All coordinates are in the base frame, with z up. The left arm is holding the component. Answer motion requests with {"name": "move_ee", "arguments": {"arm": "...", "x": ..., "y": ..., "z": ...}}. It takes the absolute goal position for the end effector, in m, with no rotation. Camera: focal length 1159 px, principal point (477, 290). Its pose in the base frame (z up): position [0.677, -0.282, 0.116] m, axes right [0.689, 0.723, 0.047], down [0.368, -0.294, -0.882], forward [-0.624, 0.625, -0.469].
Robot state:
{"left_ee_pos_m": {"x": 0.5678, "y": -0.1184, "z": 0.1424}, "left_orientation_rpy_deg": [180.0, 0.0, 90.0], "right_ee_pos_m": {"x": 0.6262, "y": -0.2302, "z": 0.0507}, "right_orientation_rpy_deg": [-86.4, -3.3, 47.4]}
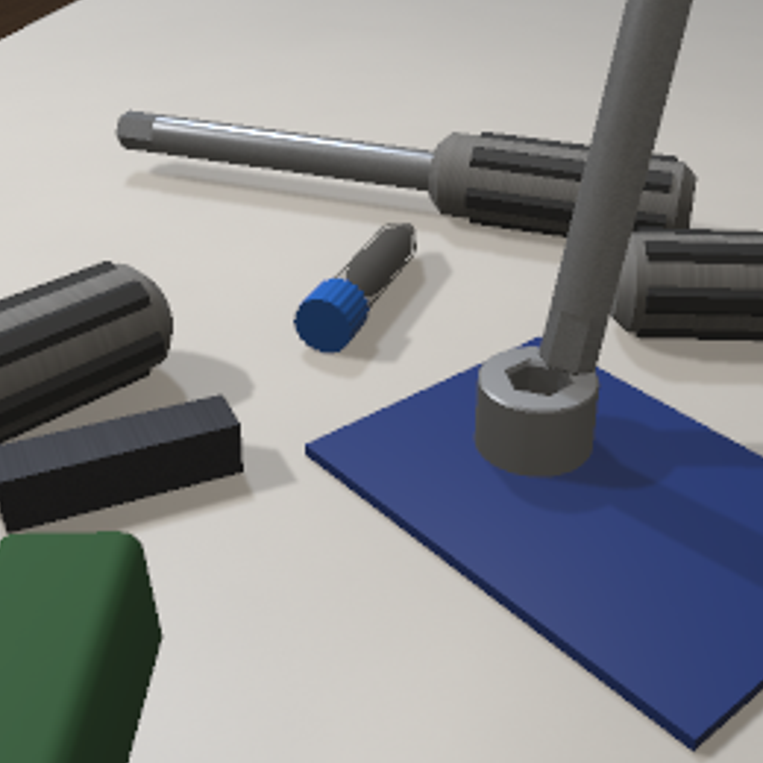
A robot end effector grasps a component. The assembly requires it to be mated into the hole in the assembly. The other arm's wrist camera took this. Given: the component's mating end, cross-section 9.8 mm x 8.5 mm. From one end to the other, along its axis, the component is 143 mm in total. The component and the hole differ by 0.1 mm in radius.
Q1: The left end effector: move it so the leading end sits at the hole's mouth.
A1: {"name": "move_ee", "arguments": {"arm": "left", "x": 0.5659, "y": -0.1227, "z": 0.1411}}
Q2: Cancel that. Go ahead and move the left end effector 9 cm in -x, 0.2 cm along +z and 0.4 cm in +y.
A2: {"name": "move_ee", "arguments": {"arm": "left", "x": 0.4778, "y": -0.1144, "z": 0.1444}}
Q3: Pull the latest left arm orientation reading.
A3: [180.0, 0.0, 90.0]
